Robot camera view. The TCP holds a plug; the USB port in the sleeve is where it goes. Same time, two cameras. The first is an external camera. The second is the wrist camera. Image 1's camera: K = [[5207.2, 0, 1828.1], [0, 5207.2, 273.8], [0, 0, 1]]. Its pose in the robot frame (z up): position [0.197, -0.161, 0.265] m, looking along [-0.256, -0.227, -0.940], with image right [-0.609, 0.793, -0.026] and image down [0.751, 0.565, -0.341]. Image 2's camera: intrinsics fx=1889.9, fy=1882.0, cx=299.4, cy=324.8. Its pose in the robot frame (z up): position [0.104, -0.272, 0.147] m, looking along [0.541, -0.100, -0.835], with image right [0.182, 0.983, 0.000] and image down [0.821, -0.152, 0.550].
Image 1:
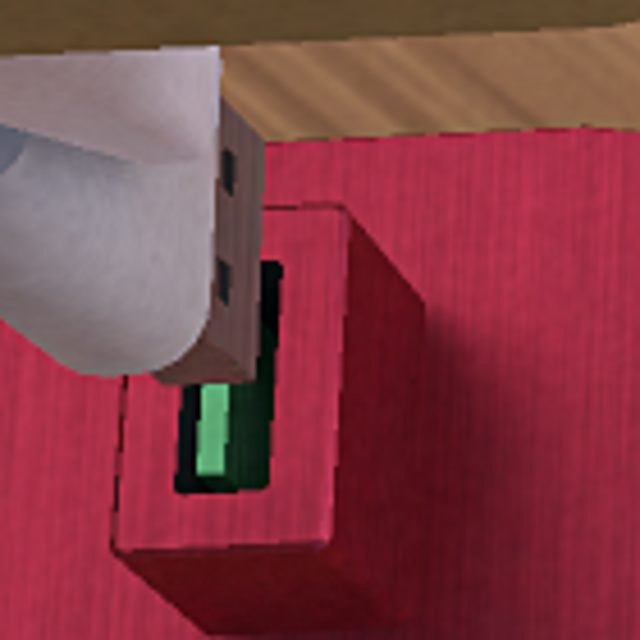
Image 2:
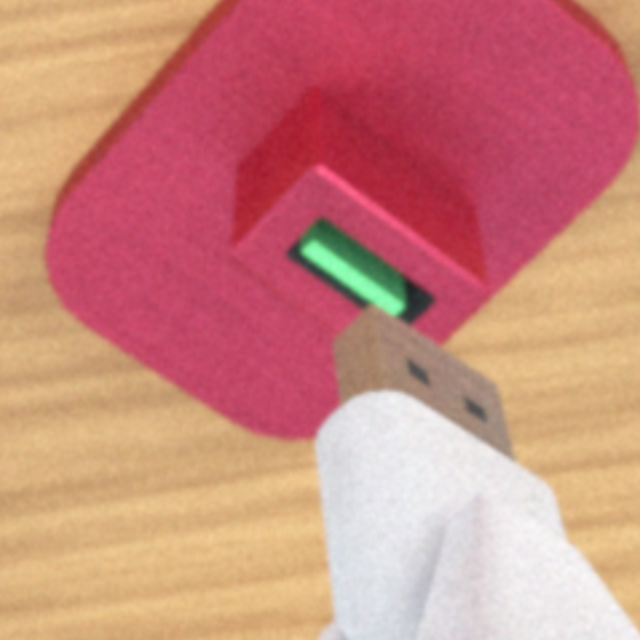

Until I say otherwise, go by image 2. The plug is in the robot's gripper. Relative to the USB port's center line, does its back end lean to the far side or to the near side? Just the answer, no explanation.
Far side
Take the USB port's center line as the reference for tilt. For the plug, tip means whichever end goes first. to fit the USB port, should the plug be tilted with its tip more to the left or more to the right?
right
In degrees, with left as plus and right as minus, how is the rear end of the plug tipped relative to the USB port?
-3°
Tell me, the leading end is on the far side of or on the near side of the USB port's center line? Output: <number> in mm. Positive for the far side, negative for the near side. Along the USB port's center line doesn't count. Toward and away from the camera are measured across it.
-3.1
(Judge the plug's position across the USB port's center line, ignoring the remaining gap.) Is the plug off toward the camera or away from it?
toward
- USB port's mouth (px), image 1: (228, 376)
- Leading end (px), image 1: (215, 262)
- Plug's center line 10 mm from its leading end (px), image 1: (146, 201)
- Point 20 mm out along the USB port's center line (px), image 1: (93, 238)
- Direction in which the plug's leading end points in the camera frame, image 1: [0.01, 0.27, 0.96]
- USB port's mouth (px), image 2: (361, 276)
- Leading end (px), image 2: (415, 362)
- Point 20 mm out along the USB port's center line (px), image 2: (369, 427)
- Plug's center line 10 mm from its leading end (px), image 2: (432, 452)
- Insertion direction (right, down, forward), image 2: [0.00, -0.55, 0.83]
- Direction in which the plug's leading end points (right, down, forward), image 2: [-0.06, -0.58, 0.81]
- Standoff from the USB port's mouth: 17.0 mm
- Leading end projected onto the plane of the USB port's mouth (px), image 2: (404, 239)
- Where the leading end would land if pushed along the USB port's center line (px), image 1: (322, 378)
